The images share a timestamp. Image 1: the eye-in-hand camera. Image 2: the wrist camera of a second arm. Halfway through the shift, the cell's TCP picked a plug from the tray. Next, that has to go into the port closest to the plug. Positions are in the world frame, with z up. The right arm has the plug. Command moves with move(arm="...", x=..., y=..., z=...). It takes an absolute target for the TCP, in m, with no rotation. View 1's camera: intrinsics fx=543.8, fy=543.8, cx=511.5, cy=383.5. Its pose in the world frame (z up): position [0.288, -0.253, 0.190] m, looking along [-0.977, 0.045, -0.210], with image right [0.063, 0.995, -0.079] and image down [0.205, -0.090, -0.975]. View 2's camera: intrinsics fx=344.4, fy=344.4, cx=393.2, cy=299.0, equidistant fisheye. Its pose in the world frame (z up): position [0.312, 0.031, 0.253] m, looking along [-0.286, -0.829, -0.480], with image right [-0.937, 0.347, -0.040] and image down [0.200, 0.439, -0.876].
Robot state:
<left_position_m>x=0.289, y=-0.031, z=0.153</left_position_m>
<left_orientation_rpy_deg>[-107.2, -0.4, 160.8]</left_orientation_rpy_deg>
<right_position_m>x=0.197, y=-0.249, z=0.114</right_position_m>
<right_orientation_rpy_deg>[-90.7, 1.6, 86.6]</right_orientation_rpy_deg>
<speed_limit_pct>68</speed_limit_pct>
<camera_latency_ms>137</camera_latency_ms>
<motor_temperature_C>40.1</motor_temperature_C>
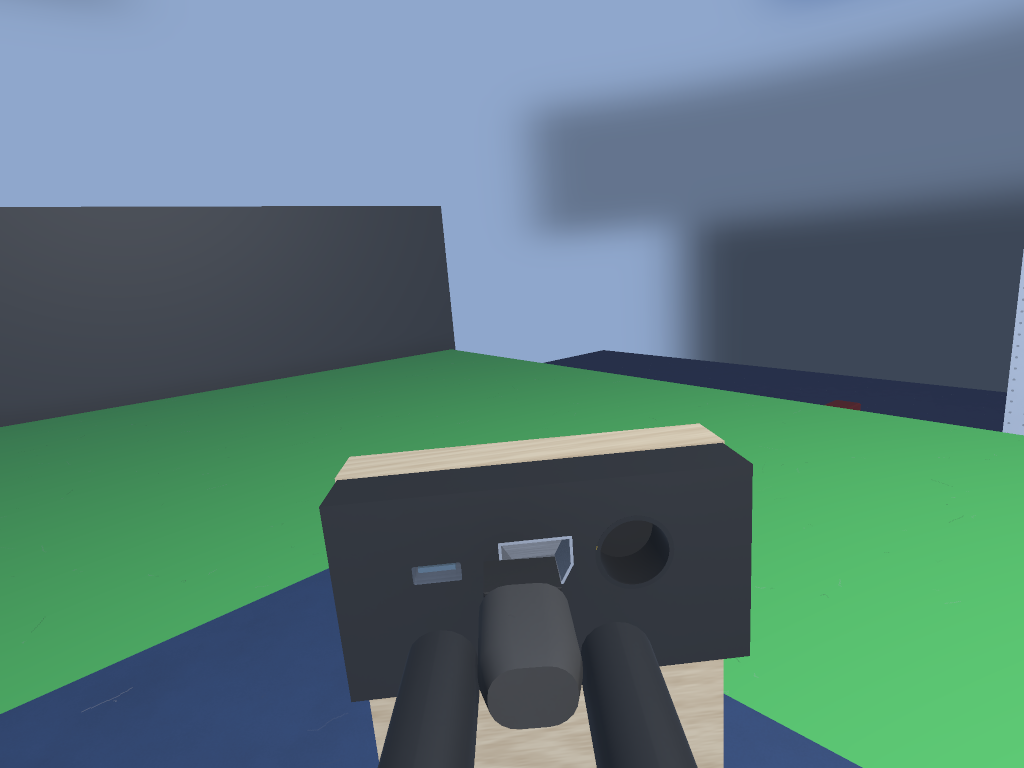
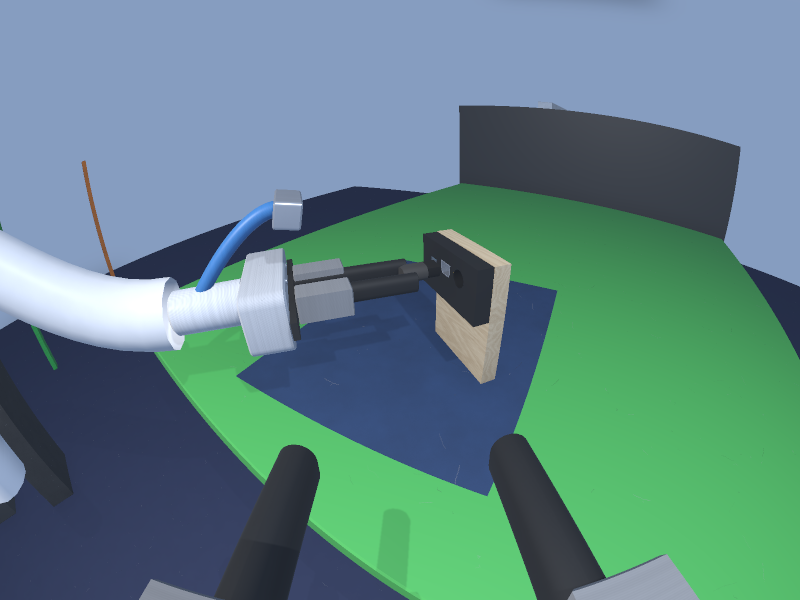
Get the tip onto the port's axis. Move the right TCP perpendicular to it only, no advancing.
move(arm="right", x=0.197, y=-0.244, z=0.114)

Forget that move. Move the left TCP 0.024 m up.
move(arm="left", x=0.289, y=-0.031, z=0.177)
